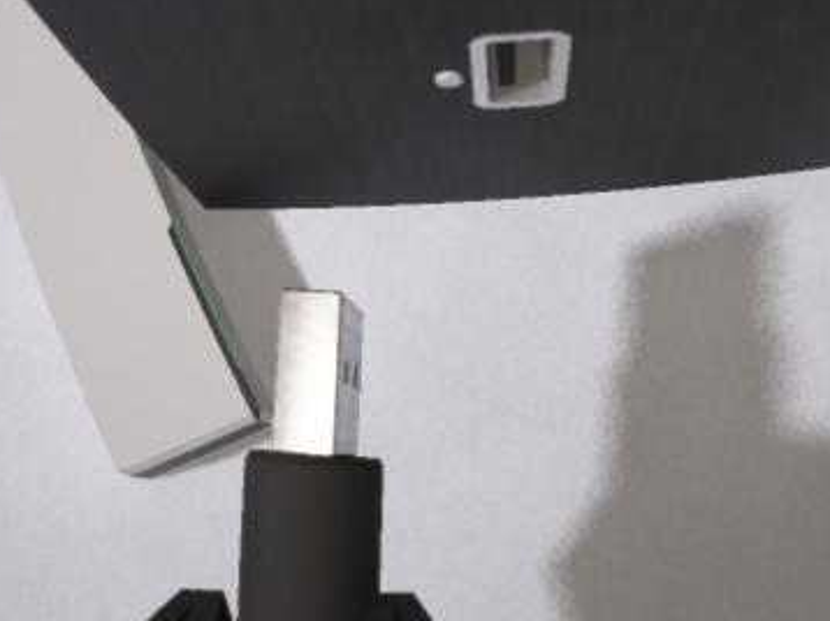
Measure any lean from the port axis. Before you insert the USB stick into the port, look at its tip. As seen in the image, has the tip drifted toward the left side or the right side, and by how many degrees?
The right side, 4.7 degrees

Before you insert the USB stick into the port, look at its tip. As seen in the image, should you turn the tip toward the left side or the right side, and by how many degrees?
The left side, 4.7 degrees

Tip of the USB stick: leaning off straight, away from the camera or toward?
Toward

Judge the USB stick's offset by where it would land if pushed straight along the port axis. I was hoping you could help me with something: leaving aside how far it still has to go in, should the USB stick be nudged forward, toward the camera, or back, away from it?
forward

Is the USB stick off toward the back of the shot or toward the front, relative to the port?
Toward the back

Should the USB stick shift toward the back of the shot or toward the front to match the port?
Toward the front

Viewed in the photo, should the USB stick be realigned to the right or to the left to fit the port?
Right
